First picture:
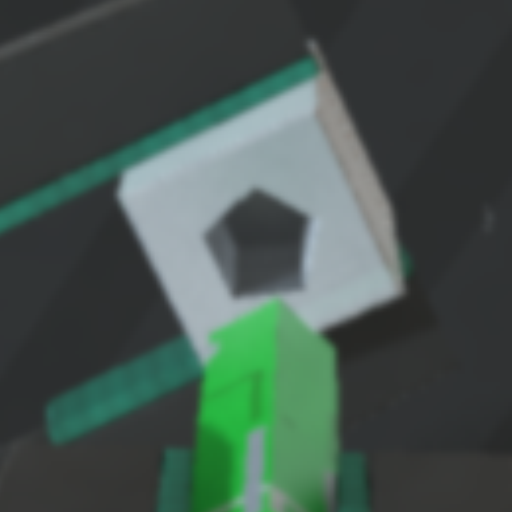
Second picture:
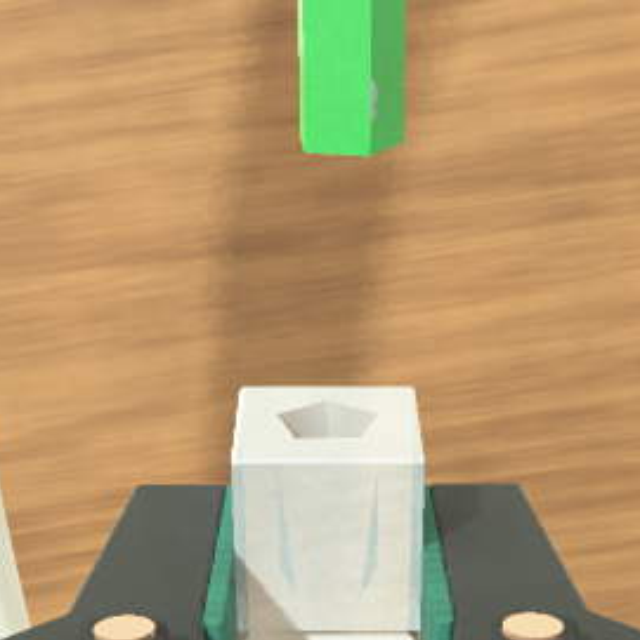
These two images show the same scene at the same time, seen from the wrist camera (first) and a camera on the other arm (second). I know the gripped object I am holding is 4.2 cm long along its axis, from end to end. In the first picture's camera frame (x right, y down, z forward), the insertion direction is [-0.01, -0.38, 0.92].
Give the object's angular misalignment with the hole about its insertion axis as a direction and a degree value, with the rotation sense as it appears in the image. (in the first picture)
clockwise 14 deg
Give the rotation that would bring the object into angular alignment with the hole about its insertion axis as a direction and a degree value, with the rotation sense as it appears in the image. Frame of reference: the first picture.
anticlockwise 14 deg
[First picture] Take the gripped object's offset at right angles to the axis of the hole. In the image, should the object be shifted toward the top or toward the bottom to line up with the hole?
Toward the top
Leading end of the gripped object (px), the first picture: [269, 360]
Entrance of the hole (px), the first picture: [262, 246]
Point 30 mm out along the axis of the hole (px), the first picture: [259, 357]
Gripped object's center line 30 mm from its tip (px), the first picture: [263, 508]
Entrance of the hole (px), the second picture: [327, 420]
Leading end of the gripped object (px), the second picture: [347, 143]
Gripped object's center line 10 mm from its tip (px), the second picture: [347, 19]
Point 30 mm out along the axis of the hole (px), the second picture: [325, 87]
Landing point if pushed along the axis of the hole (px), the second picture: [347, 420]
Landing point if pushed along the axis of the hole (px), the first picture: [271, 266]
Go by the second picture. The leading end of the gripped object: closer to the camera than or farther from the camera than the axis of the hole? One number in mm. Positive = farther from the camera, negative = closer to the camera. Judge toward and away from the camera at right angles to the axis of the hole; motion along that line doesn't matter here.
0.0
